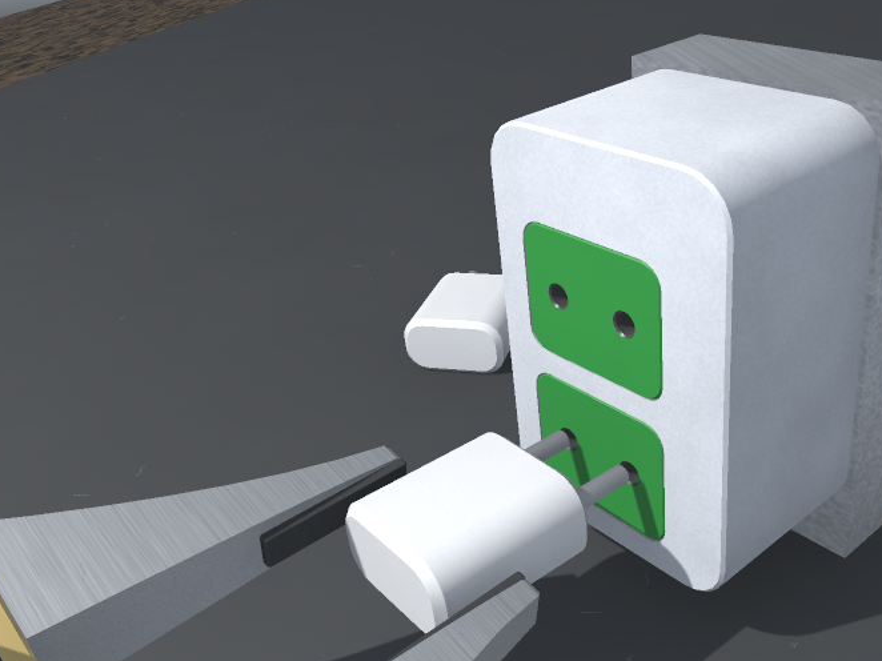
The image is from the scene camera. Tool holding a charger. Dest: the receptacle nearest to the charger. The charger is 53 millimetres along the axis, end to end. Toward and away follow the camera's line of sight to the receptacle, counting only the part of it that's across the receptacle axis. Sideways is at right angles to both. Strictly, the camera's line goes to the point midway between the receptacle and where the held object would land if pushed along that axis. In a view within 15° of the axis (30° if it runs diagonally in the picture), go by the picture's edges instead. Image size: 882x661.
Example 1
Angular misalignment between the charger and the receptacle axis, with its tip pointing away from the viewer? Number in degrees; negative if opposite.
-1.3

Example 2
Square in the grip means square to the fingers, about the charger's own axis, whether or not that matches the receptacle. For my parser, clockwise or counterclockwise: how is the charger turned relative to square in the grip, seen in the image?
counterclockwise

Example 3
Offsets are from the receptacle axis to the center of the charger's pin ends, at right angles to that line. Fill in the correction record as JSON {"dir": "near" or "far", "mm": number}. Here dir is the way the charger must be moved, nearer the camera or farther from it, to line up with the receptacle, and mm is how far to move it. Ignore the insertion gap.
{"dir": "far", "mm": 2.3}

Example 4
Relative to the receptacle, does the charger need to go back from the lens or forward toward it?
Back from the lens, 2.3 mm.

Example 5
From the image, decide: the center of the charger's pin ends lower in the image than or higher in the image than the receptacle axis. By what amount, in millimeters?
Higher, 0.8 mm

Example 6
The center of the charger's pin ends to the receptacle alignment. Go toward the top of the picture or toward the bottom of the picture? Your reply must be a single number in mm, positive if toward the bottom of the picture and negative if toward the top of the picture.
0.8

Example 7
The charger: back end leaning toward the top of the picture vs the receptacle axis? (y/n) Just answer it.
Yes

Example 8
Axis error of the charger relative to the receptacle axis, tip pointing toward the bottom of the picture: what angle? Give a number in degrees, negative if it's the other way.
1.8
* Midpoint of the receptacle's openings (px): [598, 456]
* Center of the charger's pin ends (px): [593, 455]
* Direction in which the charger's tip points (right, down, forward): [0.76, -0.37, 0.53]
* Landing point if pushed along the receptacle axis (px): [601, 449]
